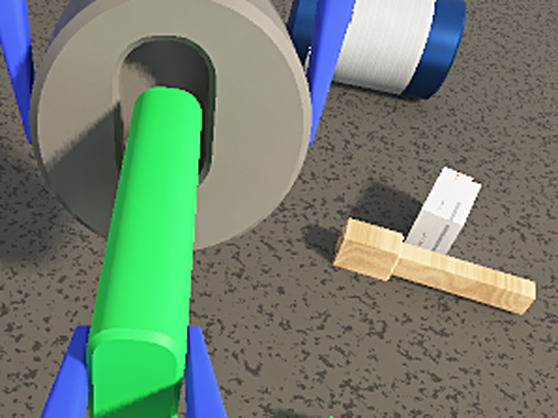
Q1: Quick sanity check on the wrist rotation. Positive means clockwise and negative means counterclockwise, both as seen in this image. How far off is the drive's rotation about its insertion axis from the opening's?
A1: 4°
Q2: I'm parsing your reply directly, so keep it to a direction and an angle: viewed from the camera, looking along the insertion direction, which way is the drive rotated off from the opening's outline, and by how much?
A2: clockwise 4°
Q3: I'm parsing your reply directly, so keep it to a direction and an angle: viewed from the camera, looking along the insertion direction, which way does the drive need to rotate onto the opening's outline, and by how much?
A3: counterclockwise 4°
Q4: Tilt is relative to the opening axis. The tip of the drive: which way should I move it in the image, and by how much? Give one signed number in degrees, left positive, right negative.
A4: 4°
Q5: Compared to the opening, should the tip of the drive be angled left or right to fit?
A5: Left.
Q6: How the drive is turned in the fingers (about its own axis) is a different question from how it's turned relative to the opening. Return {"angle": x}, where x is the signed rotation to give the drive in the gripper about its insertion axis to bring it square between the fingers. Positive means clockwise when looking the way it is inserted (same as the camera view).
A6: {"angle": -4}
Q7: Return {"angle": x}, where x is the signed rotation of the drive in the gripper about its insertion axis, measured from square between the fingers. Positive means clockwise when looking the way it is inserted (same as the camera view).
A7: {"angle": 4}
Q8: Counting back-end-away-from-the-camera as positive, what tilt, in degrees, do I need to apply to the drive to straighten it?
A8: -7 degrees
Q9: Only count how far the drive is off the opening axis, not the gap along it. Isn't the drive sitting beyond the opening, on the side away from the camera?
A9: Yes
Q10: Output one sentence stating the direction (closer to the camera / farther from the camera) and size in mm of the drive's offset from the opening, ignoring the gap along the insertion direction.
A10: The drive is 4.9 mm farther from the camera.
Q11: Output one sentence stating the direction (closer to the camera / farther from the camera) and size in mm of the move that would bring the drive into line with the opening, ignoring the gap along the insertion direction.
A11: Move it 4.9 mm closer to the camera.
